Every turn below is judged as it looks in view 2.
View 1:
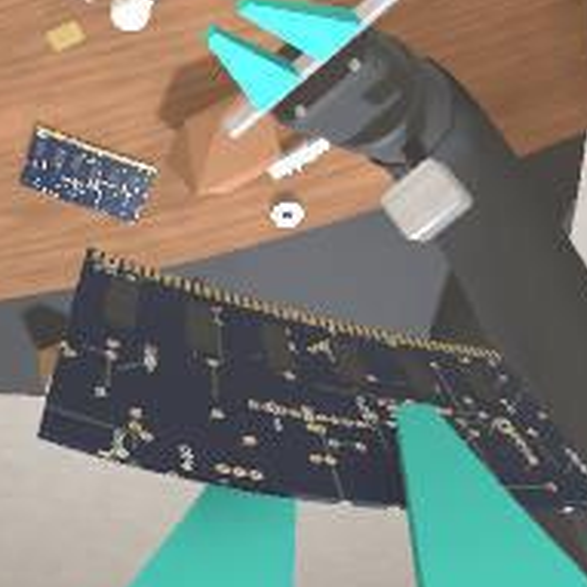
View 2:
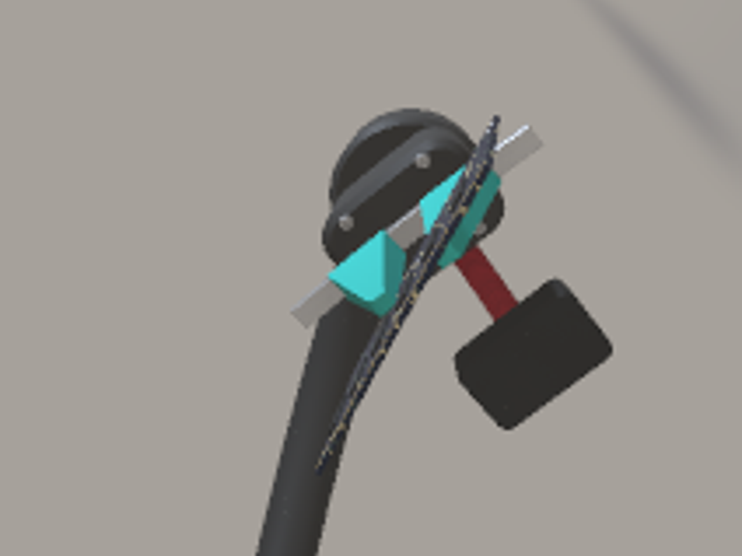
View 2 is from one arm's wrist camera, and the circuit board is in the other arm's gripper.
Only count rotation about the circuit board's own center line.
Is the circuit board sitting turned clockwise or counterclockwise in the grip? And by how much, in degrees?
24° counterclockwise

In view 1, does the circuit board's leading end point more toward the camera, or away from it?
Away
